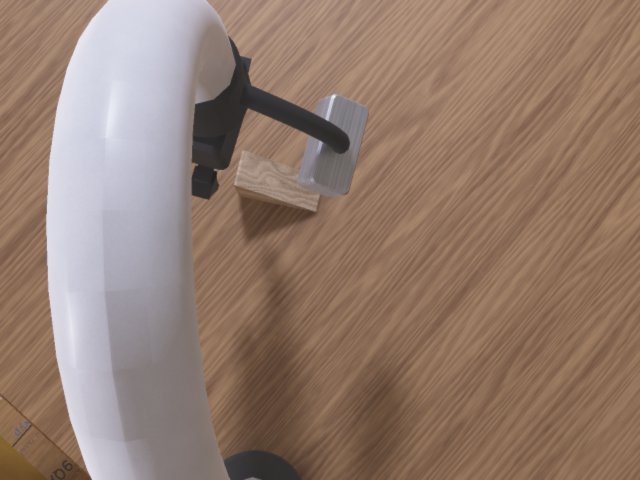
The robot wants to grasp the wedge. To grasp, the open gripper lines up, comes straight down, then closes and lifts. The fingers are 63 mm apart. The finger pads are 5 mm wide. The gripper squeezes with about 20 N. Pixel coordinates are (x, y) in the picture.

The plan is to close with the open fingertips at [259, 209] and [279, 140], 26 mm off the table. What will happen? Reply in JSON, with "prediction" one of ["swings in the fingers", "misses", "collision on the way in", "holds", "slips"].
{"prediction": "holds"}
